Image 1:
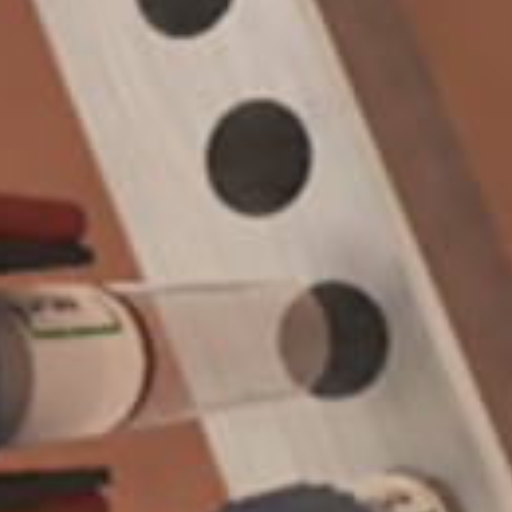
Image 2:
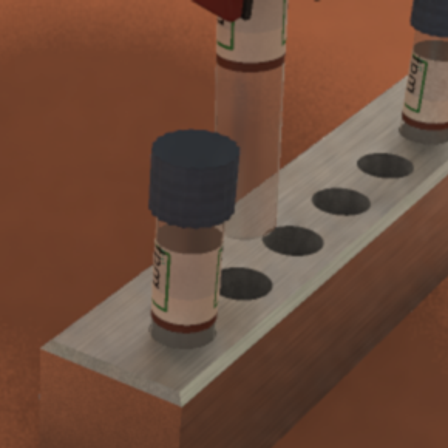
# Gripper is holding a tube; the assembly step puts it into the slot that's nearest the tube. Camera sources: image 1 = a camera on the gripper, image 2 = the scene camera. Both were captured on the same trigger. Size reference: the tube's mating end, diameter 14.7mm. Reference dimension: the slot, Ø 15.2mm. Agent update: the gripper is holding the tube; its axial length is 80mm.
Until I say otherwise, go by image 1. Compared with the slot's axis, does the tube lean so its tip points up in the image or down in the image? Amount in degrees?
1° up
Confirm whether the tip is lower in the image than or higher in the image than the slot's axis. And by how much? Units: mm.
0.6 mm higher
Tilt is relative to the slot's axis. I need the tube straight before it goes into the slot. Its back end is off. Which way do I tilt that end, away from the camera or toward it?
Toward the camera.
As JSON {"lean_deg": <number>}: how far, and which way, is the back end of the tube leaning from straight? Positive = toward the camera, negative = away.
{"lean_deg": -4}
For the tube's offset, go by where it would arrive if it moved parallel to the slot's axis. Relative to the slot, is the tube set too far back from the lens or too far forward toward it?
Too far back from the lens, 1.2 mm.
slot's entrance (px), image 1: (332, 340)
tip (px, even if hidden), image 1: (277, 340)
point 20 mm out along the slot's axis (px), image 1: (267, 346)
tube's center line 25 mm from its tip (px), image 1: (167, 351)
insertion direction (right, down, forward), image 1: [0.45, -0.08, 0.89]
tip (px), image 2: (244, 227)
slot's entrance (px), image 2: (240, 283)
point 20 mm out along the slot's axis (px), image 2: (247, 207)
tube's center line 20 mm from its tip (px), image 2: (247, 145)
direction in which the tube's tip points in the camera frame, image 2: [0.04, 0.82, 0.57]
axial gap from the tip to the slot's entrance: 14.3 mm
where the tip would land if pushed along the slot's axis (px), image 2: (239, 280)
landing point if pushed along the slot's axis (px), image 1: (323, 336)
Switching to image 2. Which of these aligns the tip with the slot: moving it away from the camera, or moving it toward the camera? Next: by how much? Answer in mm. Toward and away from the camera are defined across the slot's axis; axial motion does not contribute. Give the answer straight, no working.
1.3 mm toward
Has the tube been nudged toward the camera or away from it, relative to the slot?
Away from it
